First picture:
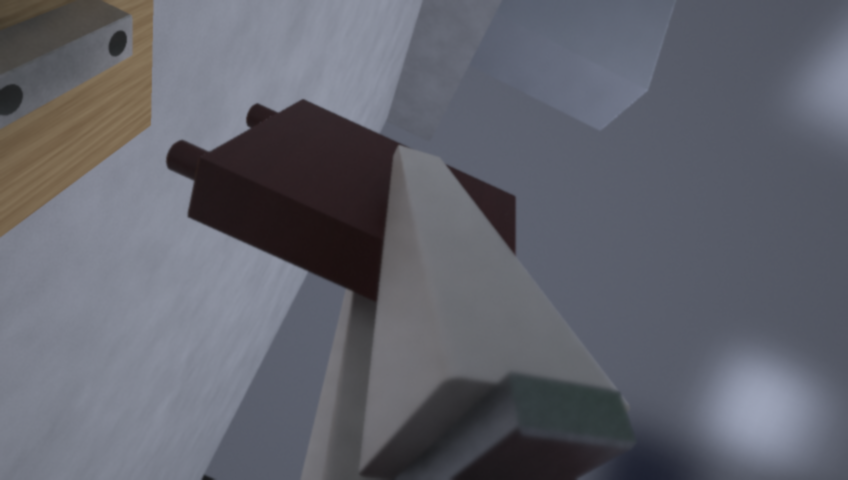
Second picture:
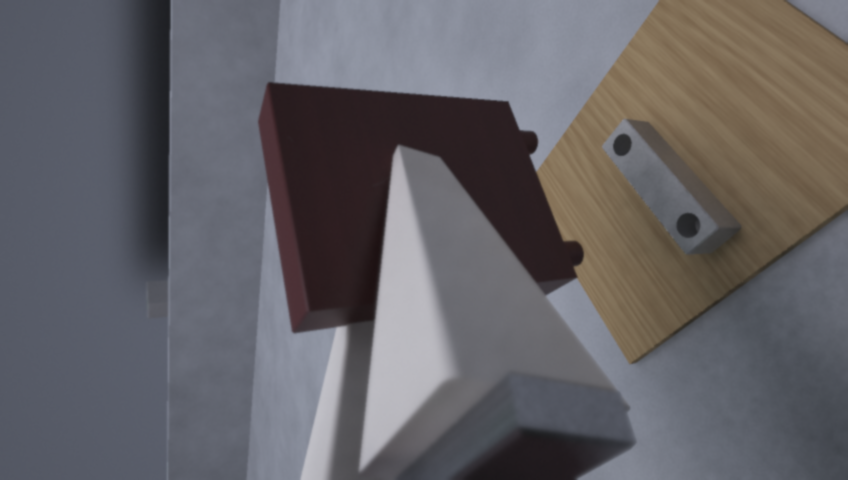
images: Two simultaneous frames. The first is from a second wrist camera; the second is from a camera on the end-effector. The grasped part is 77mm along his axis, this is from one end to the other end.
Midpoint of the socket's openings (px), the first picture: (69, 68)
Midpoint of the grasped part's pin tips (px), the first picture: (217, 131)
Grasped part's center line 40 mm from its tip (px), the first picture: (367, 199)
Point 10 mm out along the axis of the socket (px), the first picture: (106, 86)
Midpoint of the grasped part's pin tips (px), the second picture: (552, 195)
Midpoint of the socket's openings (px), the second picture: (653, 182)
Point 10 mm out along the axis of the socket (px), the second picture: (631, 181)
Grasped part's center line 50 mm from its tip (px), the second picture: (392, 199)
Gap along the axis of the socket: 41 mm
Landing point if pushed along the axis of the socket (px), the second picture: (647, 197)
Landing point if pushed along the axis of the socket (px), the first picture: (60, 56)
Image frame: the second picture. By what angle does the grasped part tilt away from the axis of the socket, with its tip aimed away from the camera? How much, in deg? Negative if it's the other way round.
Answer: -1
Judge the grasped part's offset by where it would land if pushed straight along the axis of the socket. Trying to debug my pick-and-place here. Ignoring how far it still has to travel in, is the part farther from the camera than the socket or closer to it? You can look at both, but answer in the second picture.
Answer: Farther
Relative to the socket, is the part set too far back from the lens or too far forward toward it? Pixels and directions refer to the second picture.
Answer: Too far back from the lens, 1 mm.
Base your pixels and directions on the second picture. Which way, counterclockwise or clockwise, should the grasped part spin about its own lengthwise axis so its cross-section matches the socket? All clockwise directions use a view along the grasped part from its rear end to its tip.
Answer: Counterclockwise
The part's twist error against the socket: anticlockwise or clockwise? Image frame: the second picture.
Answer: The twist error is clockwise.
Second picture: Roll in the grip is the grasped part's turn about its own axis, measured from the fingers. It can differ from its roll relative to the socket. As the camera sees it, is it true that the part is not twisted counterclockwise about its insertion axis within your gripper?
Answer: Yes
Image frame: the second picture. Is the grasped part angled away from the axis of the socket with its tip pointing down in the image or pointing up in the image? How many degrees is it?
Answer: Up, 2°
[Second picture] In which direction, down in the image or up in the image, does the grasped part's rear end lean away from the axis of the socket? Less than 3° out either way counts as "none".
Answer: none
